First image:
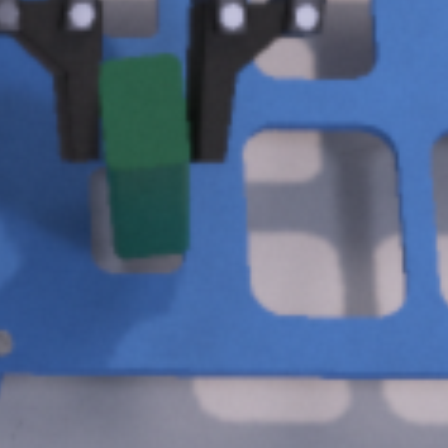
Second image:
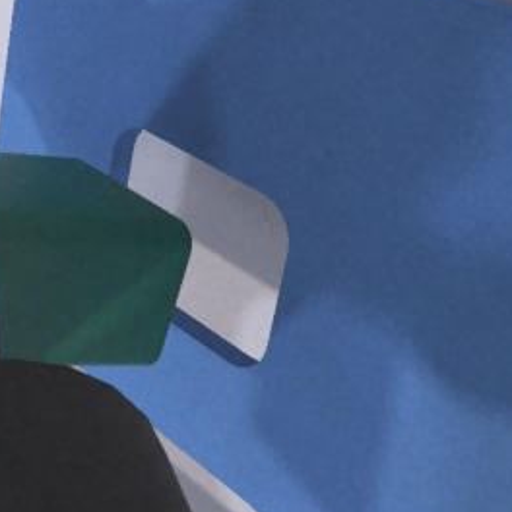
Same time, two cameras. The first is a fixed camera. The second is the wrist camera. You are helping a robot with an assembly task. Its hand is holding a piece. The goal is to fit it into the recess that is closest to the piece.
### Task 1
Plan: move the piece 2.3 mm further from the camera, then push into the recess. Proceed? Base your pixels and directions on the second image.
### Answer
Not yet. That move goes the wrong way. Tilt the piece's back end 11 deg toward the bottom of the picture, pivoting on its tip. Turn it 3 deg clockwise, as seen from its back end. Move the piece 2.3 mm nearer to the camera. Then push it straight in.

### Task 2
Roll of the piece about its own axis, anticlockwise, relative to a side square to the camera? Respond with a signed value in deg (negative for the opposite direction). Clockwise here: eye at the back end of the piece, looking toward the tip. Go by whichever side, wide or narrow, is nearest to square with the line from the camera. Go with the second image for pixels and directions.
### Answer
-22
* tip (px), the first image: [148, 205]
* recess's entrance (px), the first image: [136, 215]
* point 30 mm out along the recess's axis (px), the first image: [157, 150]
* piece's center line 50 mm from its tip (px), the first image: [143, 111]
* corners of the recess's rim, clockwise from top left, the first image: [88, 158], [180, 160], [185, 273], [92, 272]
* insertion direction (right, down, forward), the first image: [-0.03, 0.30, 0.95]
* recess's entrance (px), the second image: [185, 243]
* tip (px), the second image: [110, 257]
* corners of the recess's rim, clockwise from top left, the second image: [118, 115], [296, 212], [258, 383], [93, 268]
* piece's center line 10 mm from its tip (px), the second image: [35, 254]
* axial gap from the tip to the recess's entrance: 9.0 mm
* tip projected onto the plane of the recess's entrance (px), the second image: [171, 244]
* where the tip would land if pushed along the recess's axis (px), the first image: [142, 224]

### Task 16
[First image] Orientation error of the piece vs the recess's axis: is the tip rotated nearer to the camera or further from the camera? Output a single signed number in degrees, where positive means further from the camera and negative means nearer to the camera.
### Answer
+8
